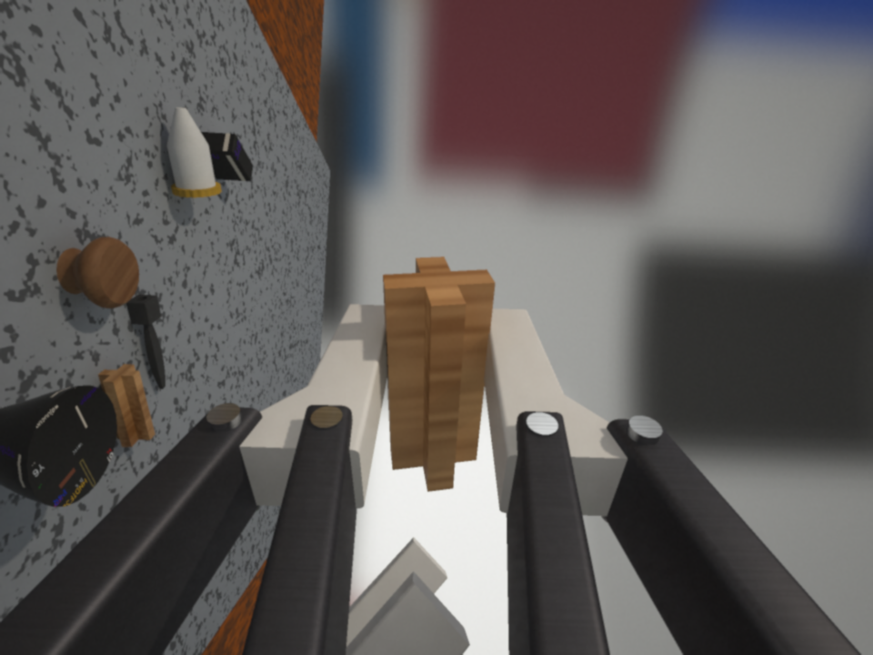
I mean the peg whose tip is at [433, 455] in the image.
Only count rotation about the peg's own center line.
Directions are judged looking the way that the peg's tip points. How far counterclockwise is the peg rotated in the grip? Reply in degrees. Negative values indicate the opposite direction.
11
